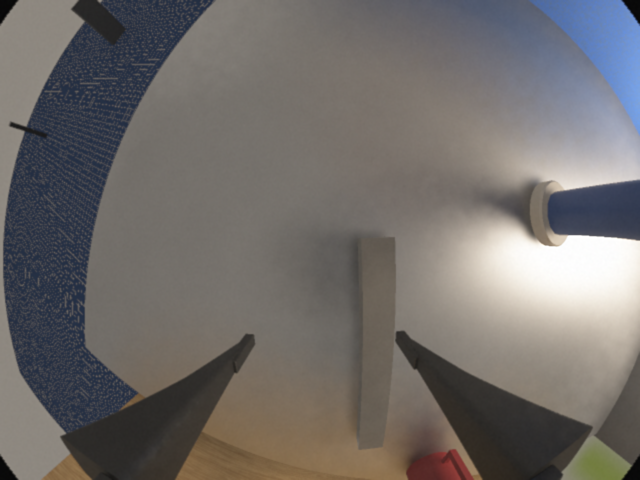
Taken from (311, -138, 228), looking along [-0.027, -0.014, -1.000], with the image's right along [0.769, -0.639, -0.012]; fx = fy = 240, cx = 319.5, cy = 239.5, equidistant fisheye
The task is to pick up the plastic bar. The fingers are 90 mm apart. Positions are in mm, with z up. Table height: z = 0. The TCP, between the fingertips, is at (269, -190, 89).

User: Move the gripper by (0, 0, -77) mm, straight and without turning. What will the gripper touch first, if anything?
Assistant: The plastic bar
